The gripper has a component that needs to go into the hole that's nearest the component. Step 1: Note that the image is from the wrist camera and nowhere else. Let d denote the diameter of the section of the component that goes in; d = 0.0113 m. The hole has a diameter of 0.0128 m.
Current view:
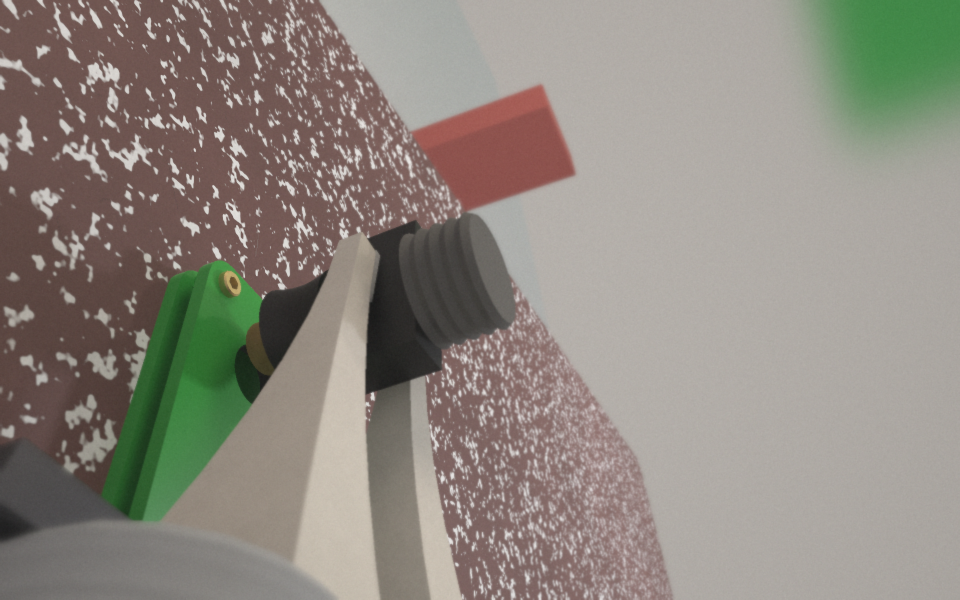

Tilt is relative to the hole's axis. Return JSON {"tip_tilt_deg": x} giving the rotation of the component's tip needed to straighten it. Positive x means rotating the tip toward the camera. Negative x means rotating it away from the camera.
{"tip_tilt_deg": 2}
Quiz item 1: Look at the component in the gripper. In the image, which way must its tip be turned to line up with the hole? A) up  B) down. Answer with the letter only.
A
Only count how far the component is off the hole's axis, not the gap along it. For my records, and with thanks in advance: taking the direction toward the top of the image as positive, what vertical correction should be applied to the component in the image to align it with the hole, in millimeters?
-4.5 mm
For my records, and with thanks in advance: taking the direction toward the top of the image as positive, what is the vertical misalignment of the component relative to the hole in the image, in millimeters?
+4.5 mm
